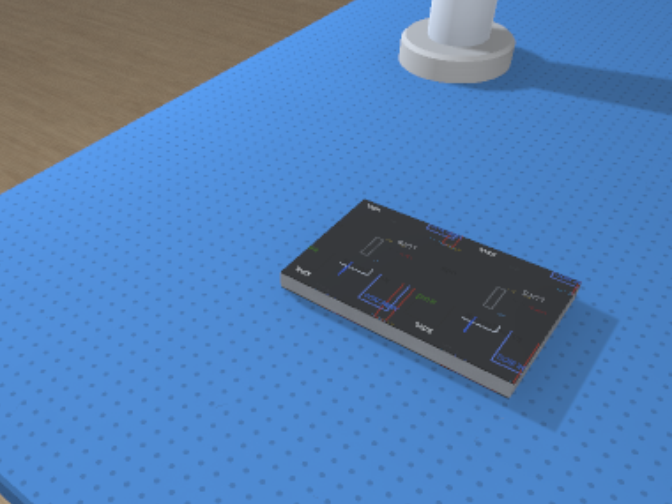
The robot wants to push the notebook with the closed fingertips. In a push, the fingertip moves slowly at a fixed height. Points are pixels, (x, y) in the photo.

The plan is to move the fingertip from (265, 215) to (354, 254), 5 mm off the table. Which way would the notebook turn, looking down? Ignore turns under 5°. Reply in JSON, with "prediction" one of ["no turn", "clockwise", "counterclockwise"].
{"prediction": "no turn"}
